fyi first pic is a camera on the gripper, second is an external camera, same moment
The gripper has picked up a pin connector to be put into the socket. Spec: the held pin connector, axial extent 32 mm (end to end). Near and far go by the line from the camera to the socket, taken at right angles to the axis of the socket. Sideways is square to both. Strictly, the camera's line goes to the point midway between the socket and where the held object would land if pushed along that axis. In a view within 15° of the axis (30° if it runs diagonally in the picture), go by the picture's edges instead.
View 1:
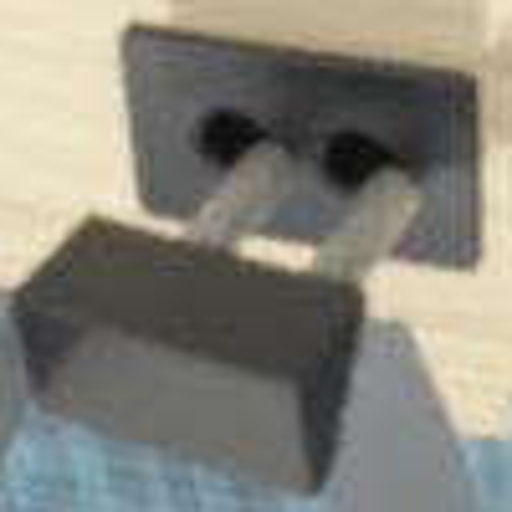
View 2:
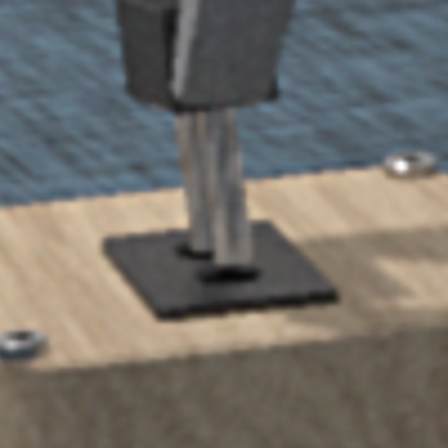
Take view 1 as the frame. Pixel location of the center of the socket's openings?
(295, 157)
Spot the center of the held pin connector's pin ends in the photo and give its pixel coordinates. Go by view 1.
(334, 178)
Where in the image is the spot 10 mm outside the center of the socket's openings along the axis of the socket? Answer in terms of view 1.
(257, 217)
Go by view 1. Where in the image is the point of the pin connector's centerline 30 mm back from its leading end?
(169, 385)
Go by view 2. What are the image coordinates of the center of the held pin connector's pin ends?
(222, 254)
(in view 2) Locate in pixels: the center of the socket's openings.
(216, 262)
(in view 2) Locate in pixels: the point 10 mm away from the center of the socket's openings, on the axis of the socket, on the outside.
(211, 183)
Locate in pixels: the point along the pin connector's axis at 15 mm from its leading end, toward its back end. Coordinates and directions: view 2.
(206, 132)
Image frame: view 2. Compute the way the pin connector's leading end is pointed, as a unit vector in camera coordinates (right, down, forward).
[0.14, 0.99, 0.03]
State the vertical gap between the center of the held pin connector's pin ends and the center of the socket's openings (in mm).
2 mm
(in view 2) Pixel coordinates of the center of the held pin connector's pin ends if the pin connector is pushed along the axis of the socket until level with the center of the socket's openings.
(224, 271)
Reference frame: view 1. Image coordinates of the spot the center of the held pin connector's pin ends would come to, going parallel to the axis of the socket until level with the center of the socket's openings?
(341, 165)
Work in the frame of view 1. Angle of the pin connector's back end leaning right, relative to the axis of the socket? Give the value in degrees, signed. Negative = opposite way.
-5
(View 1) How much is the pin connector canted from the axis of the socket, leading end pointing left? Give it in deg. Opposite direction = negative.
-5
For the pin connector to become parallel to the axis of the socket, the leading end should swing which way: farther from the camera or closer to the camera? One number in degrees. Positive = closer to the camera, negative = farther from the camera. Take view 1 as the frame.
-5
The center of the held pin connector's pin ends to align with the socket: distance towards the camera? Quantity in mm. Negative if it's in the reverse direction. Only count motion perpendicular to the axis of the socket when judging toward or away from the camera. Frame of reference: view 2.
-4
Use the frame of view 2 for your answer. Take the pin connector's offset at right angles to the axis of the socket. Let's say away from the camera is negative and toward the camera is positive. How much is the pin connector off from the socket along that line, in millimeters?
+4 mm
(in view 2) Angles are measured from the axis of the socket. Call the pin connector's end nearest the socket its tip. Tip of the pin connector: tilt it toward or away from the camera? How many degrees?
Away, 7°
